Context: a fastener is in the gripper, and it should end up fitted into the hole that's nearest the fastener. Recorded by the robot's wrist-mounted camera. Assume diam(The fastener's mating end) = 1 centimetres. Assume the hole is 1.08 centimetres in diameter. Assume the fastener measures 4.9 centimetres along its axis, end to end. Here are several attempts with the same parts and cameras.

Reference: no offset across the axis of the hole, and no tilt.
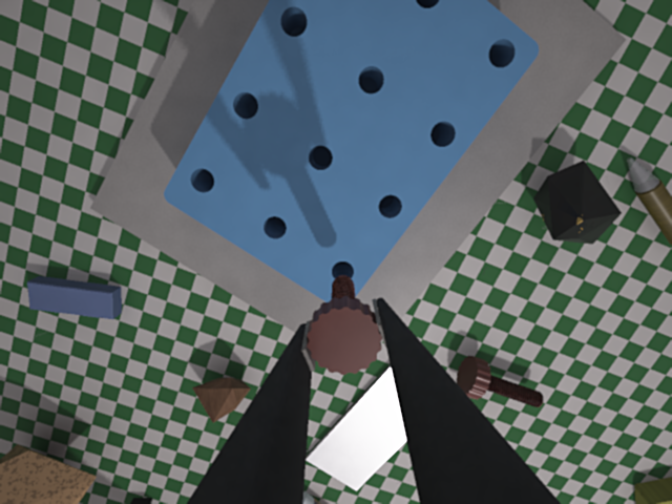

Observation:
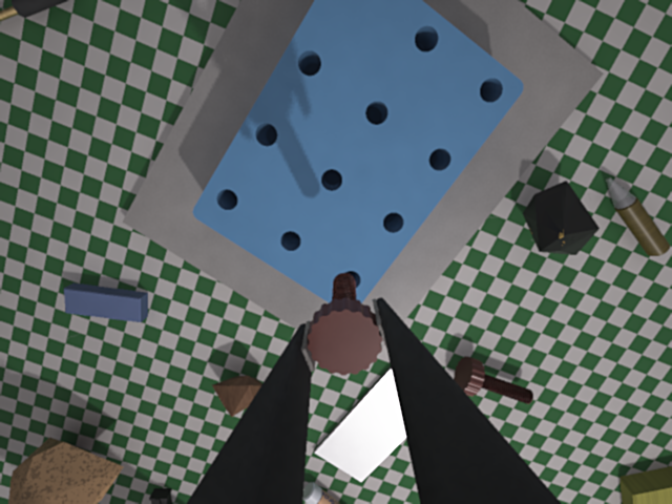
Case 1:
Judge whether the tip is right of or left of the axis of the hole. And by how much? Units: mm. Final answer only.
Left, 3.3 mm
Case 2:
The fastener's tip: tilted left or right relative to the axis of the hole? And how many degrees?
0 deg
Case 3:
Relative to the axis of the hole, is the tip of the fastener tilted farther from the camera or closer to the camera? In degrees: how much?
Closer, 3 deg
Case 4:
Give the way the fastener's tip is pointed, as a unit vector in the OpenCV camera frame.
[0.01, -0.32, 0.95]

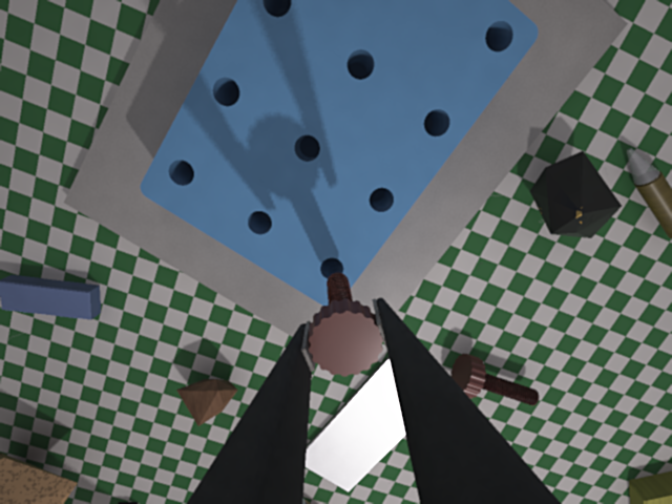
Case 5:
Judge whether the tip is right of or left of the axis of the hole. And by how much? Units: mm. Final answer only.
Right, 2.5 mm
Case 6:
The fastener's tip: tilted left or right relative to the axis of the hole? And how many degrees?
Left, 2 deg
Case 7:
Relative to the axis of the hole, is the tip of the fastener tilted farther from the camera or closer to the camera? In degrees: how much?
Closer, 2 deg
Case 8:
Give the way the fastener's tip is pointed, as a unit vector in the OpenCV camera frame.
[-0.05, -0.33, 0.94]
